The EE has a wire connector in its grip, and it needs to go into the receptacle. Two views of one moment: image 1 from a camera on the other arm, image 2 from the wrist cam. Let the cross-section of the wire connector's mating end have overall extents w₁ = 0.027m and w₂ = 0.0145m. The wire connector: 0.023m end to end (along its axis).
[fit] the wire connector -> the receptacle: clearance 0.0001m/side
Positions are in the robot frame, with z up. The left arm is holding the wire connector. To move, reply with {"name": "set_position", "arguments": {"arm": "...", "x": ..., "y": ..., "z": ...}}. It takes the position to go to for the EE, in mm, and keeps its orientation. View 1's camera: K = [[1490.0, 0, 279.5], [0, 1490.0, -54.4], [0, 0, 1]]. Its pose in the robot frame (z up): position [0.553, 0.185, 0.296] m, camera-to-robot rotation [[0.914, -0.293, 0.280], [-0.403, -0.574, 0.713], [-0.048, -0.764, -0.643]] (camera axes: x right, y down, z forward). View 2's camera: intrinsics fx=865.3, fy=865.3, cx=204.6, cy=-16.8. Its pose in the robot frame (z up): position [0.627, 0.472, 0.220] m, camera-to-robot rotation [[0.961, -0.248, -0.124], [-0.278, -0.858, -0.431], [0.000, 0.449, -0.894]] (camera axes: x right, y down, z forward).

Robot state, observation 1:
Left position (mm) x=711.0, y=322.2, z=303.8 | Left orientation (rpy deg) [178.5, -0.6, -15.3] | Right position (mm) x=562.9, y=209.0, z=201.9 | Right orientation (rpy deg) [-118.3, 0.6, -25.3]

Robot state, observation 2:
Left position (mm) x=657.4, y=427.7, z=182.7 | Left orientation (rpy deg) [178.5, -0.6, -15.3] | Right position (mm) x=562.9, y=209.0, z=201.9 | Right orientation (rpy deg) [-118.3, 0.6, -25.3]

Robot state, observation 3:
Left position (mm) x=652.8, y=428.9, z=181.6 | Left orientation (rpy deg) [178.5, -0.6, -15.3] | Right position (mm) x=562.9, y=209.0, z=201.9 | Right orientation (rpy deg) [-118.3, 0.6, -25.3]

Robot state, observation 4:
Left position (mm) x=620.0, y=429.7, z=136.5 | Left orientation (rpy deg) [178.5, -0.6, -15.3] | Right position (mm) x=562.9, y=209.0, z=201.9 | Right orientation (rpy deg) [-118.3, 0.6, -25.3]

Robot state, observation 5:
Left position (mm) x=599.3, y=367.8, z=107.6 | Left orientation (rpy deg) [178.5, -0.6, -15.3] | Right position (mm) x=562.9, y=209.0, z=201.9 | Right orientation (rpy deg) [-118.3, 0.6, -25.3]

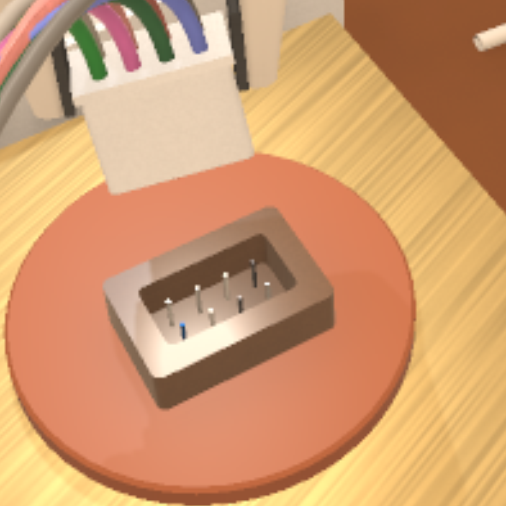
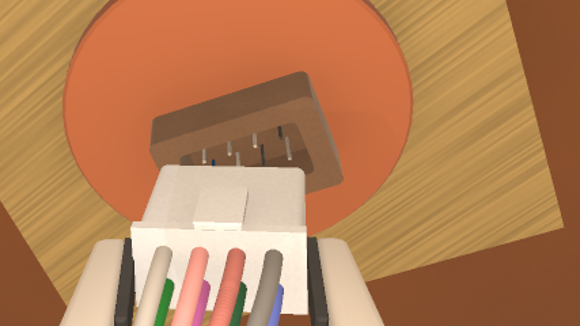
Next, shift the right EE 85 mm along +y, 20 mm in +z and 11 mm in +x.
{"name": "set_position", "arguments": {"arm": "right", "x": 573.9, "y": 294.0, "z": 221.9}}
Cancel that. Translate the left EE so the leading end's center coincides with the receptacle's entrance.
{"name": "set_position", "arguments": {"arm": "left", "x": 599.9, "y": 355.5, "z": 82.3}}
